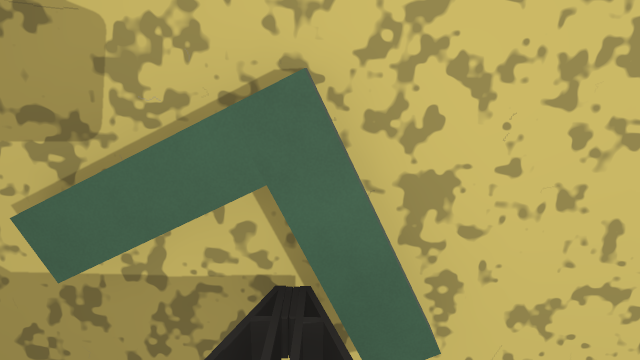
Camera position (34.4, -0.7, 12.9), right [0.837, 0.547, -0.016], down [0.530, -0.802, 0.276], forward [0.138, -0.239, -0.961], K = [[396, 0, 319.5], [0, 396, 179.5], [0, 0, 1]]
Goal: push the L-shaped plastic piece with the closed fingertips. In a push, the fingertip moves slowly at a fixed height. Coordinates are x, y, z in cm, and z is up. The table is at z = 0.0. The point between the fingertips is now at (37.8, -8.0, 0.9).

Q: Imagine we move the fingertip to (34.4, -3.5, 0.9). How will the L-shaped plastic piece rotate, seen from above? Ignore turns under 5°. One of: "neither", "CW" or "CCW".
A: CCW
